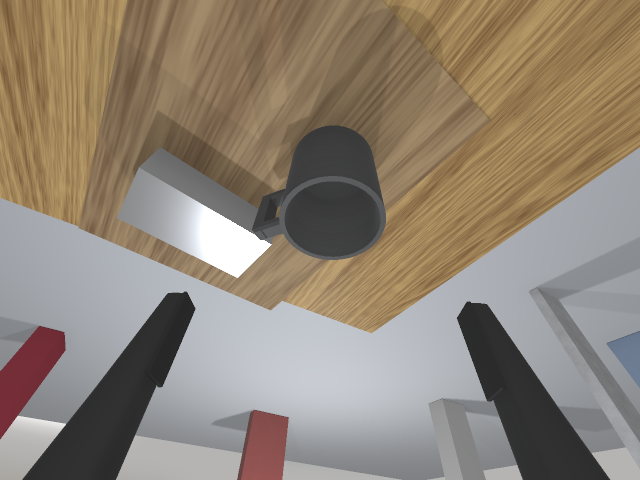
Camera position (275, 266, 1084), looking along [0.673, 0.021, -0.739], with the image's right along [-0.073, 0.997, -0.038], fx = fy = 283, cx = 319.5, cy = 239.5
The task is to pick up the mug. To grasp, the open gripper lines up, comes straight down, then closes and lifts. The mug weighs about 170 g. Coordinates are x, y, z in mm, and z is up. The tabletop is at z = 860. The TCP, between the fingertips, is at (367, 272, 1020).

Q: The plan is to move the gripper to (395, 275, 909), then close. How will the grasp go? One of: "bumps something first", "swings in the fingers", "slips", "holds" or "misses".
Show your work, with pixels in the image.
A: Open fingertips: (259, 199) and (400, 203)
Their height above the table: 49 mm
Way in: clear.
The fingers overlap it by 29 mm from their tips.
Width at the pads: 69 mm
Once gripped, the pads press on it head-on.
Weight: about 170 g
Center of mass: (325, 189), 9 mm horizontally from the middle of where it's gripped
The pads can hold that.
Answer: holds

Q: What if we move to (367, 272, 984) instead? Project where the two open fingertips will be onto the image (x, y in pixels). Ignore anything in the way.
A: (219, 239) and (436, 246)

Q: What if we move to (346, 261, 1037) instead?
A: (114, 303) and (471, 315)

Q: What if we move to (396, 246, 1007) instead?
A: (160, 309) and (373, 317)
